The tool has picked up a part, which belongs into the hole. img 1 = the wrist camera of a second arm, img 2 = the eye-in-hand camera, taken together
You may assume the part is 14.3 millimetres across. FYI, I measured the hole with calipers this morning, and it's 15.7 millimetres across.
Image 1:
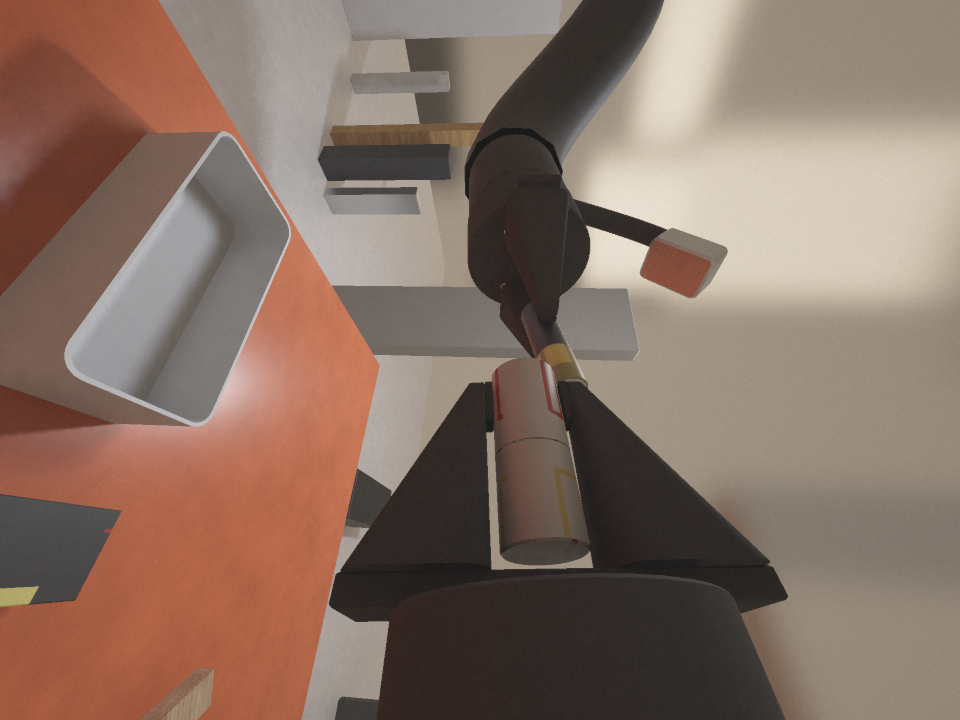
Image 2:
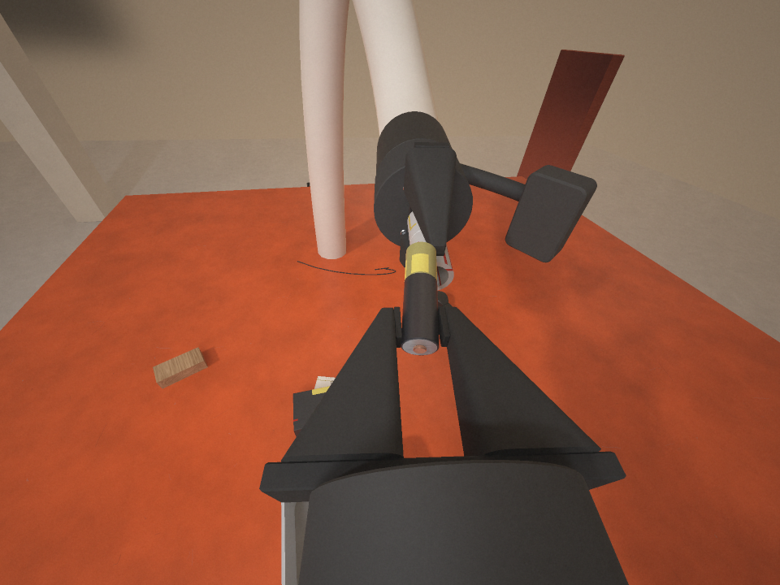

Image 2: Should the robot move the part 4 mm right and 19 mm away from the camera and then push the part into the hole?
Not yet. Swing the part's back end 7 degrees right and 5 degrees toward the camera, pivoting on its tip. Then make that move, and push it straight in.
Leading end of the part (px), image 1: [569, 391]
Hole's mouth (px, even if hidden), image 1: [522, 379]
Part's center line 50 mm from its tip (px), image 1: [536, 313]
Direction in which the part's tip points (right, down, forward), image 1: [0.12, 0.66, -0.75]
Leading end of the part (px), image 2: [421, 252]
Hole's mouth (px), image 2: [433, 277]
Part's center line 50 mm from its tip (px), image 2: [419, 347]
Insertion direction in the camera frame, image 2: [-0.02, -0.73, 0.68]
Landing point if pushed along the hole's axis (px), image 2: [420, 250]
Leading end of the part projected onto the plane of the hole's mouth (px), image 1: [569, 394]
